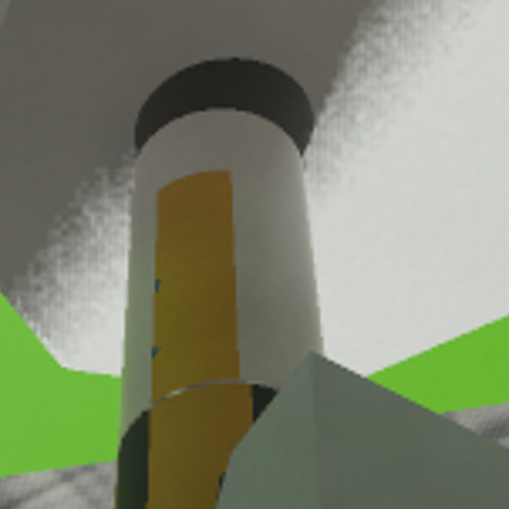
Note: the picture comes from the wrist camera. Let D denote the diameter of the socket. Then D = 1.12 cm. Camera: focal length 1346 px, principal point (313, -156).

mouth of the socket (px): (224, 130)
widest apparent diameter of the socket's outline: 180 px
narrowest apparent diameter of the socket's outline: 138 px
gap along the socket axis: 2 mm

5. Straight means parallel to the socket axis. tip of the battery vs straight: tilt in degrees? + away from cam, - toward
+2°

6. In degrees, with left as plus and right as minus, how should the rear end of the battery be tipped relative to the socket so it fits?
-4°

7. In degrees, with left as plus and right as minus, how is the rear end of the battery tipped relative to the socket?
+4°
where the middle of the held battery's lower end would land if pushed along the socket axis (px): (216, 153)
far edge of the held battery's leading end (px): (228, 235)
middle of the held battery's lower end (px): (218, 173)

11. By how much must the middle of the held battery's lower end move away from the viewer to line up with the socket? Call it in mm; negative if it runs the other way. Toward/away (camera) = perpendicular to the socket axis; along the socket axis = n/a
-2

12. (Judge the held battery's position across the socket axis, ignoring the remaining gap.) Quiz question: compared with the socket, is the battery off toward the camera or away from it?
Away from it
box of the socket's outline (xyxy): [134, 58, 312, 199]
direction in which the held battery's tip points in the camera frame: [-0.08, -0.45, 0.89]
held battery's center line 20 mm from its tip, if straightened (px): (259, 452)
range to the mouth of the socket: 8.6 cm
